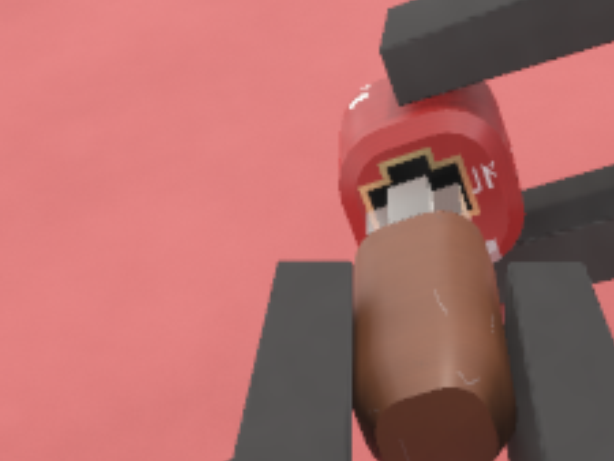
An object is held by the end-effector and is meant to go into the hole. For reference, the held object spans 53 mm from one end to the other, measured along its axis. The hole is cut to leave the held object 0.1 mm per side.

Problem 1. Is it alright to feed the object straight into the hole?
Yes. It's lined up and straight, so slide it straight in.
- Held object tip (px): (421, 220)
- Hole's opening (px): (419, 200)
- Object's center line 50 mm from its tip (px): (435, 422)
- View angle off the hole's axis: 22°
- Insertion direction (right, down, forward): [0.03, -0.45, 0.89]
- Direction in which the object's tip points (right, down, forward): [0.03, -0.45, 0.89]
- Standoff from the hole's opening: 7 mm
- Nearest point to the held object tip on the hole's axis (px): (421, 221)
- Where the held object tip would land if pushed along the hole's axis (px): (419, 199)
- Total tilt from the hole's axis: 0°
